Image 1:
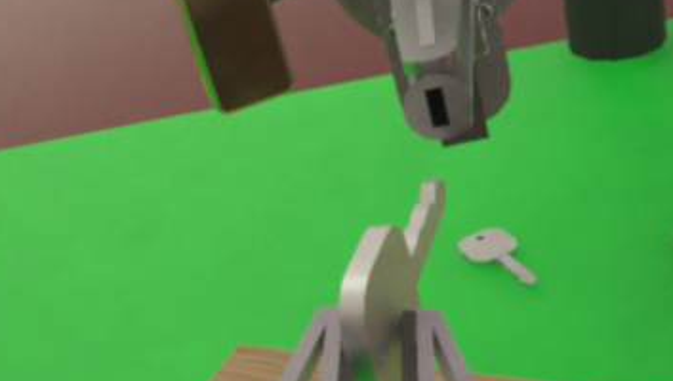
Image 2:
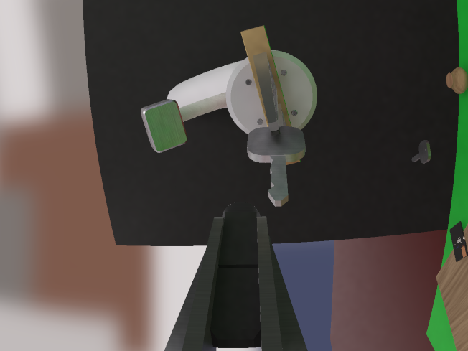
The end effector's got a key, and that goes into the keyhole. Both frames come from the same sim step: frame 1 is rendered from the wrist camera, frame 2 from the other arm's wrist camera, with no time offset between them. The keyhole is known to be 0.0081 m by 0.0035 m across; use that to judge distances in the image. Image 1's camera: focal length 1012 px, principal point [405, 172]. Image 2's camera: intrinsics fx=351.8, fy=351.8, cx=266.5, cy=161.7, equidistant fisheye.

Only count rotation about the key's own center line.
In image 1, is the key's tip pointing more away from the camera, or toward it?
away
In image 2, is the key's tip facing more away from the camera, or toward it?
toward
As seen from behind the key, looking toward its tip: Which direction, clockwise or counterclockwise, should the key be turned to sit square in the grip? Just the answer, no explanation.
clockwise
